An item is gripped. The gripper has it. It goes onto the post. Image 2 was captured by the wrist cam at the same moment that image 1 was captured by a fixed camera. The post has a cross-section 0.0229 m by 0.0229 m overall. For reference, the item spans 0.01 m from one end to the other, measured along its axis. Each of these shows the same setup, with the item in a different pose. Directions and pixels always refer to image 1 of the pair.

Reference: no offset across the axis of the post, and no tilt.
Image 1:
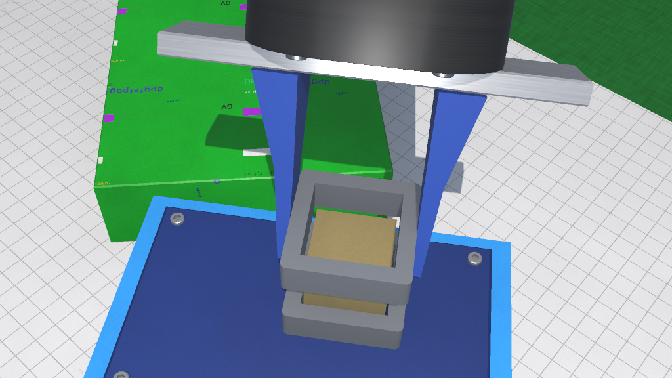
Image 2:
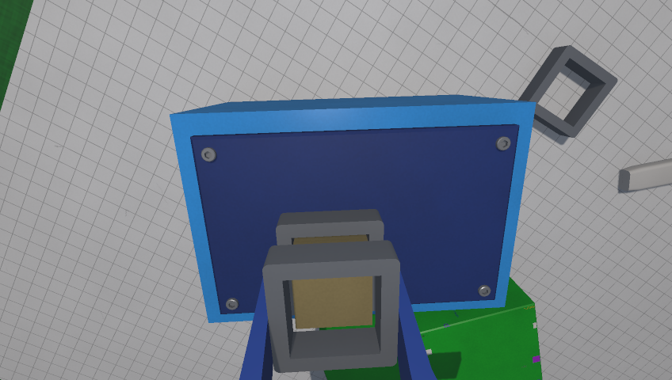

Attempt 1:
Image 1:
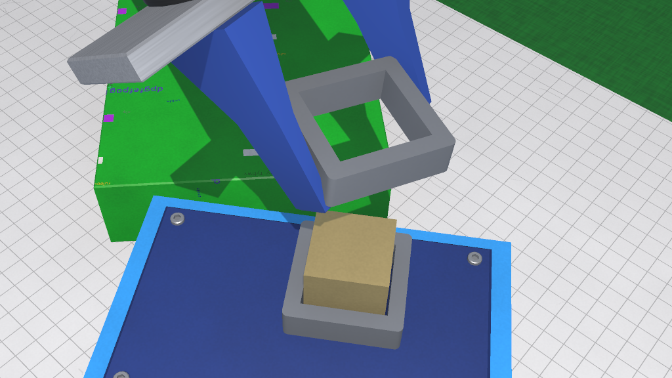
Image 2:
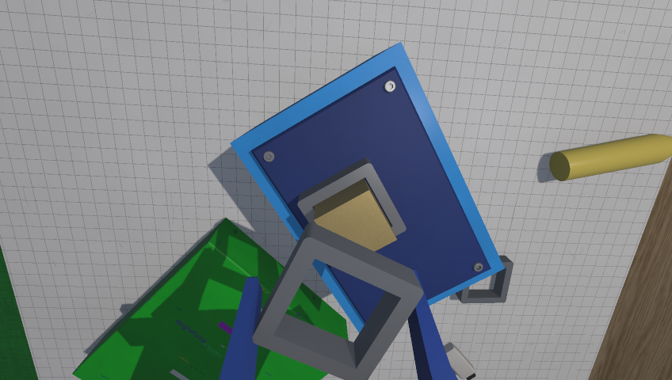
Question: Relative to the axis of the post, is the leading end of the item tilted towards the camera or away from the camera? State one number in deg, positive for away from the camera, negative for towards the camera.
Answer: 0
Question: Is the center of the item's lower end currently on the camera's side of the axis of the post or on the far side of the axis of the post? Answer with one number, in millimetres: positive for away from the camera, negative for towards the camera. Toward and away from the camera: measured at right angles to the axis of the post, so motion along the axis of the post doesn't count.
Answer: 10.6
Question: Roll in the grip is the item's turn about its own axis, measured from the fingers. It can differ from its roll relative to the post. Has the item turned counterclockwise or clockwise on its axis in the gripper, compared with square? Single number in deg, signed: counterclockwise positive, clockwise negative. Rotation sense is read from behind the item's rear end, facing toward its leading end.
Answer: -29
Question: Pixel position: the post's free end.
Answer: (351, 246)

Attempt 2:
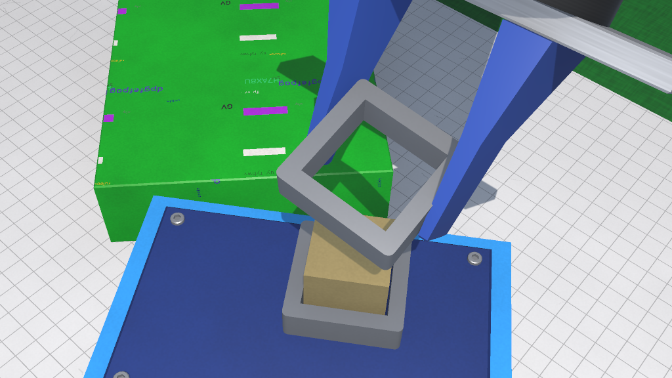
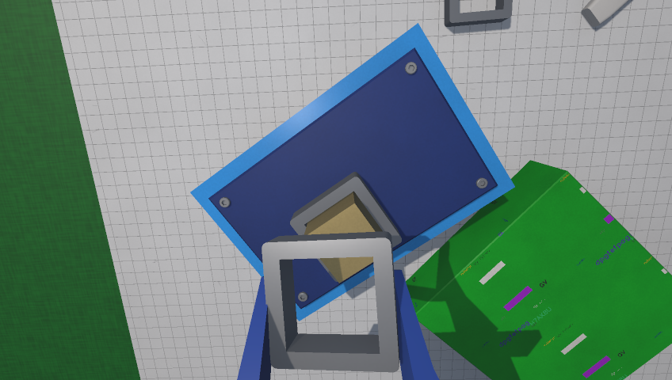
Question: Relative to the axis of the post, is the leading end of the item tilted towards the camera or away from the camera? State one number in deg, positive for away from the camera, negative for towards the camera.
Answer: 16
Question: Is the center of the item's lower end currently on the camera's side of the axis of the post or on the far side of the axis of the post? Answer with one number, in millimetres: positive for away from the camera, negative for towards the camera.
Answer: -0.7
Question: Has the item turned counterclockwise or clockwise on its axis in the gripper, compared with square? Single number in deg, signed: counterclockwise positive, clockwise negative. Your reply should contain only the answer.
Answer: 2
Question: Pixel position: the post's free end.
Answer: (351, 246)
